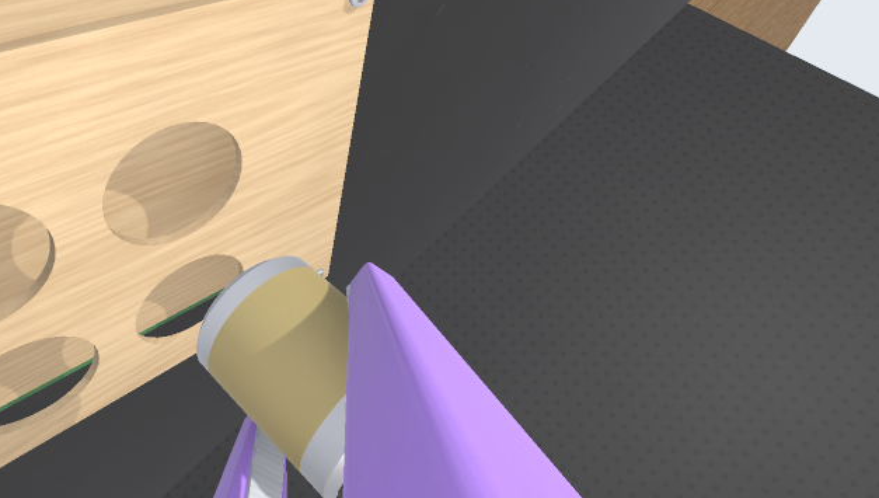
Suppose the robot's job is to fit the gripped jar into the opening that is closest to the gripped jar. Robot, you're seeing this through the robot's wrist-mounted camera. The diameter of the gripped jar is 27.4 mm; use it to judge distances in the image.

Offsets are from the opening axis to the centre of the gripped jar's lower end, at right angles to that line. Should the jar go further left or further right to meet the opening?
right
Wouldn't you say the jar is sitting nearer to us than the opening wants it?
No
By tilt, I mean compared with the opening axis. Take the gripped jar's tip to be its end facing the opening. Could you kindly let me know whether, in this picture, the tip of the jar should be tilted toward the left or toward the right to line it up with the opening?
The tip should be tilted toward the right.
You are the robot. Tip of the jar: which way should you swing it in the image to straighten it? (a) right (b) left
a
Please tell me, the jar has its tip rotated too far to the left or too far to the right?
Too far to the left.
